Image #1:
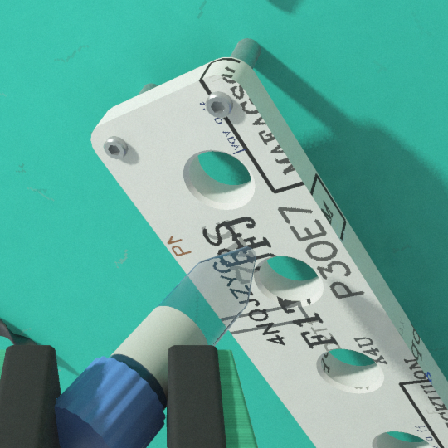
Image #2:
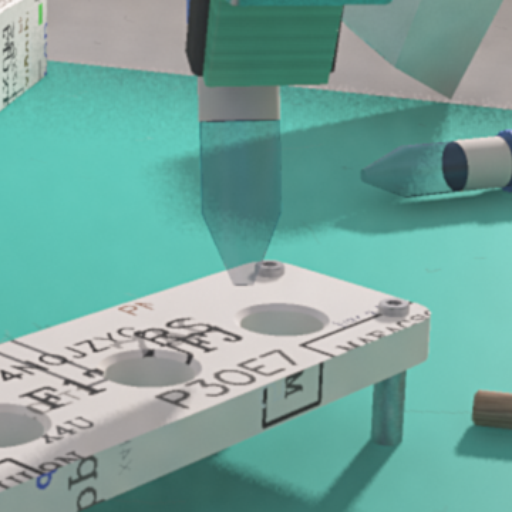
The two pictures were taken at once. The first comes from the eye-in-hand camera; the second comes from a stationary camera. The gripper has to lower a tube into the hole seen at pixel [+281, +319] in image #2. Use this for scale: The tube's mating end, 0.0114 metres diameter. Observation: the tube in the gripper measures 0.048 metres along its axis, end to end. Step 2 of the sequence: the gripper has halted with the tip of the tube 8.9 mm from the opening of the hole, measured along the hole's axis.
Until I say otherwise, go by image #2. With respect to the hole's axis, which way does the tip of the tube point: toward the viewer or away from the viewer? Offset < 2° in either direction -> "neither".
Toward
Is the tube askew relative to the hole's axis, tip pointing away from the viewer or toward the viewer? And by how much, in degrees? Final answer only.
16° toward
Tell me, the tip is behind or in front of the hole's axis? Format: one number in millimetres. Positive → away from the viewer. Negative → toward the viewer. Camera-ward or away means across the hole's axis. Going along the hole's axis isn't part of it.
-10.6
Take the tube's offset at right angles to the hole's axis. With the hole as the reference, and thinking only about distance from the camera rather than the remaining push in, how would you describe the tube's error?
Closer to the camera than the target
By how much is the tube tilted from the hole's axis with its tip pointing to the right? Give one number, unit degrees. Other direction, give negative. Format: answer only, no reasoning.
3
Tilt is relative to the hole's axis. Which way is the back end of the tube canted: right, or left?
It's canted left.
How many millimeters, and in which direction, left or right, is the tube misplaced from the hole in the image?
5.7 mm, left
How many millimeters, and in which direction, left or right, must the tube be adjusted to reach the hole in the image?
5.7 mm, right
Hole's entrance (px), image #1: (218, 180)
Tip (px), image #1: (249, 252)
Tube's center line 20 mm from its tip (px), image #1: (190, 321)
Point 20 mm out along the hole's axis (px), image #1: (186, 250)
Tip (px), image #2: (243, 285)
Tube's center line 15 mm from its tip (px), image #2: (241, 179)
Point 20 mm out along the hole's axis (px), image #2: (287, 190)
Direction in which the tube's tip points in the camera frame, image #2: [0.02, 1.00, 0.01]
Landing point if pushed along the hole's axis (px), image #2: (241, 343)
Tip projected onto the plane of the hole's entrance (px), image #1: (260, 222)
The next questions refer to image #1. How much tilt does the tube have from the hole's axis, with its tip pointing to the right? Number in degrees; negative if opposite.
16
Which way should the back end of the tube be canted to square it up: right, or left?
It should be canted right.
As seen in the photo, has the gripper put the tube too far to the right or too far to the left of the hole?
It has put it too far to the right.
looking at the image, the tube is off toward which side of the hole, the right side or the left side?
the right side
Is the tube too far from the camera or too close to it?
Too far from the camera, by 5.9 mm.
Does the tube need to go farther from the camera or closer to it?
Closer to the camera, by 5.9 mm.
